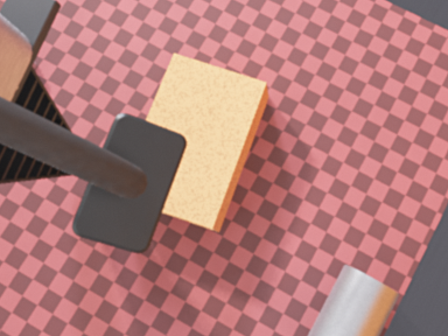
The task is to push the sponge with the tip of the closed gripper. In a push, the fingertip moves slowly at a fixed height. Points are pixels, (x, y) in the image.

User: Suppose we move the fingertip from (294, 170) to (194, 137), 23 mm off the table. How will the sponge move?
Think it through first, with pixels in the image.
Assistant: In the image, it goes mostly left.
The center of mass is at (196, 142). Projected to the push's height, it's at (193, 139).
The push's line passes through the center of mass.
Pushing left, through the center of mass, slides it with almost no turn.
Answer: It slides along with almost no turn.
